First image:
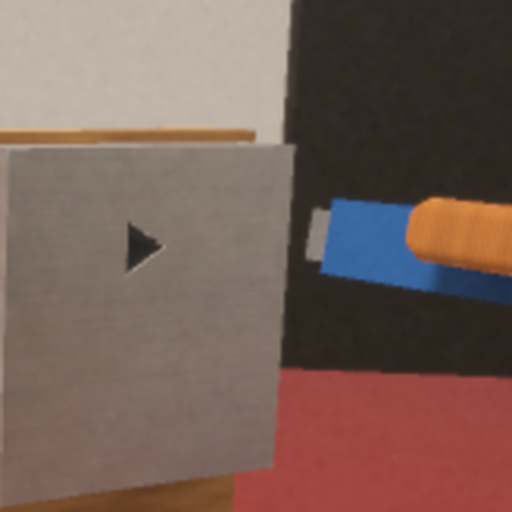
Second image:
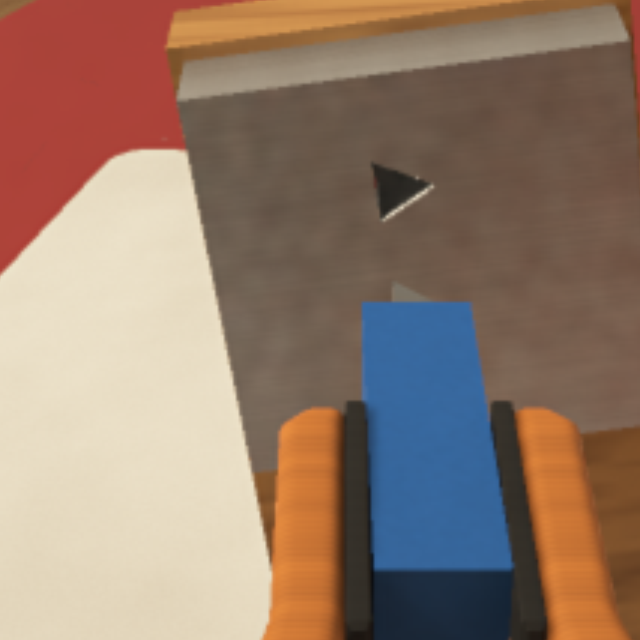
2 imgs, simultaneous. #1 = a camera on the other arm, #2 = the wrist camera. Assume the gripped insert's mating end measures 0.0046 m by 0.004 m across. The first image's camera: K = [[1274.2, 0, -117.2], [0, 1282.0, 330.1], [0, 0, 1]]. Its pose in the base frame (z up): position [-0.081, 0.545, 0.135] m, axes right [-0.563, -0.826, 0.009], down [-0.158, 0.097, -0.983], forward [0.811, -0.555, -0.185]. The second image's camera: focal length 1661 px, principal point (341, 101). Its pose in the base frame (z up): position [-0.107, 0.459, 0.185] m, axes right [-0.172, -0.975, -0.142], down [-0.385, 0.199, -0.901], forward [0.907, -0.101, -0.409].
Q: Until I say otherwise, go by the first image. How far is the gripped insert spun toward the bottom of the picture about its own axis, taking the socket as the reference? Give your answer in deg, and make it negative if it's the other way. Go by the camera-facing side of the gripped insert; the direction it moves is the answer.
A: -8

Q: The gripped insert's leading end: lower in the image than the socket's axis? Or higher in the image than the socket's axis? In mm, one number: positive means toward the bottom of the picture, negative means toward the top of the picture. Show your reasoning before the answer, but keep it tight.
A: Tip at (319, 235), socket at (140, 247)
Gap along the axis ≈ 26.4 mm
Pushed straight in, it lands at (148, 210)
Its miss has a component of 38.6 px toward the top of the picture
Scale that way ≈ 9.08 px/mm
Offset = 38.6 / 9.08 = 4.3 mm
Final answer: -4.3
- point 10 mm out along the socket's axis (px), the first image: (197, 258)
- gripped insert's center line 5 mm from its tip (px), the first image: (360, 240)
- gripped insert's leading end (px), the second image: (411, 308)
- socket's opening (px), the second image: (395, 190)
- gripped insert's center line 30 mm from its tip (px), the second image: (439, 591)
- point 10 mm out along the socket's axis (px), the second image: (399, 246)
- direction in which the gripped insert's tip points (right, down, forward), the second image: [-0.01, -0.40, 0.92]
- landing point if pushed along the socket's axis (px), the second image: (398, 146)

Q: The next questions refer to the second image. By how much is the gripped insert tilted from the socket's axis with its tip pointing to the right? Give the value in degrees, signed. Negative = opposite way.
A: 0

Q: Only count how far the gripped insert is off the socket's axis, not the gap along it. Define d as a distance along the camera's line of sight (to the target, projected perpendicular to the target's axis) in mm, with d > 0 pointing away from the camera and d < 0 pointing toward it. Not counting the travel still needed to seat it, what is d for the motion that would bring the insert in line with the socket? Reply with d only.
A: 4.2

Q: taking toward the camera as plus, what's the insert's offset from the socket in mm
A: +4.2 mm
